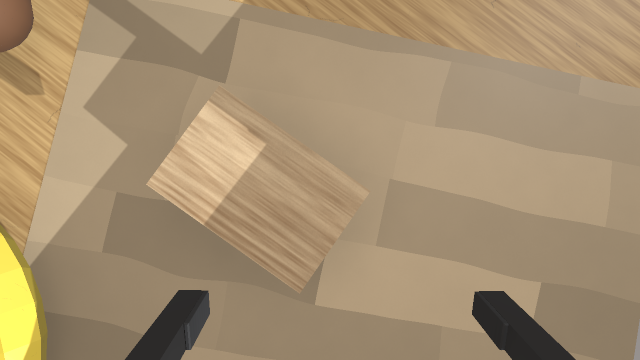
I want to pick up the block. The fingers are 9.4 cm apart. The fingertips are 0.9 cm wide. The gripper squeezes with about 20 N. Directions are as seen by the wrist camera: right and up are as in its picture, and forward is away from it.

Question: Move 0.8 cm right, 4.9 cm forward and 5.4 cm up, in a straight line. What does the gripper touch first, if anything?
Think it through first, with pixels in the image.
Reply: Path of the gripper's tip: (342, 302) to (351, 159)
Height above the table: 7.5 cm to 2.9 cm
After 6.3 cm, a finger hits the block at (252, 182).
Answer: The block
